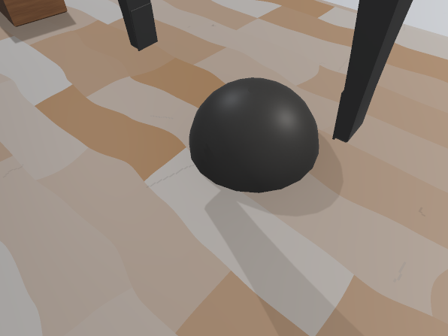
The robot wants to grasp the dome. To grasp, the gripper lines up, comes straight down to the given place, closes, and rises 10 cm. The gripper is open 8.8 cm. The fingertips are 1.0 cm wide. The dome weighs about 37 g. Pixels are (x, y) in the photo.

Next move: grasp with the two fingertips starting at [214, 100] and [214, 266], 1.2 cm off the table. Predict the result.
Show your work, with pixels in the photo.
Way in: a finger hits the dome at [223, 86].
Answer: A finger hits the dome on the way in.
